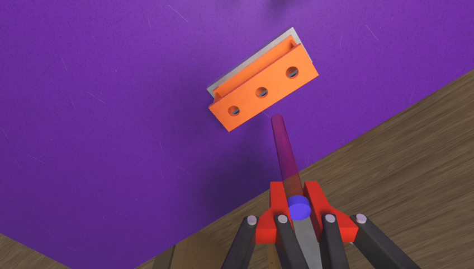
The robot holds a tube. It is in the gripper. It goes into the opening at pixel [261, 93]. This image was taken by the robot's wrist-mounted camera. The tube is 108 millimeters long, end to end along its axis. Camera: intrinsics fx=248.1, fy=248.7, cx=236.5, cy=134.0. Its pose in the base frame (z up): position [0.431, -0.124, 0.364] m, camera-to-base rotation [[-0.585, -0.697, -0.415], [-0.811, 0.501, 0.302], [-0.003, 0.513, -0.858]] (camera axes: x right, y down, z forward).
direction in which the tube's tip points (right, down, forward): [0.02, -0.52, 0.85]
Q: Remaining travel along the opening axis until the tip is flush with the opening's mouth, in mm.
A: Unclear at this size: about 31 to 58 mm. A closer look would help.
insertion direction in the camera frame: [0.00, -0.51, 0.86]
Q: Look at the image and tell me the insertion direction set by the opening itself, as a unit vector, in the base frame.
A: [0.00, 0.00, -1.00]
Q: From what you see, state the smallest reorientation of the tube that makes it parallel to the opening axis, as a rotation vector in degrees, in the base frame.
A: [1, 0, 0]
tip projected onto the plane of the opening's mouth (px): (271, 101)
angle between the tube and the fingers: 1°
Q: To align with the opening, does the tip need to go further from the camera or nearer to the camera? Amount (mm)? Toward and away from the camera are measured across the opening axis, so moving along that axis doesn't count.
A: 12 mm nearer
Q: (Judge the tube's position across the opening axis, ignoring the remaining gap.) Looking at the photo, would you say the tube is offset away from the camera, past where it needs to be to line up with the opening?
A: Yes
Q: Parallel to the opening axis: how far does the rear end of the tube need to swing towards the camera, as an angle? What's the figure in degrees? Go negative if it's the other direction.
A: 0
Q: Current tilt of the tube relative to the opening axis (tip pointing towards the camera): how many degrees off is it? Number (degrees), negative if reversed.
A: 0
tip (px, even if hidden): (276, 119)
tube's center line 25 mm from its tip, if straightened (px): (280, 133)
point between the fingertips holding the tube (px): (292, 188)
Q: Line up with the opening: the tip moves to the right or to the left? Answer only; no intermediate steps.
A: left
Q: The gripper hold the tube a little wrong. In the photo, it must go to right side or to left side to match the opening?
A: Left side
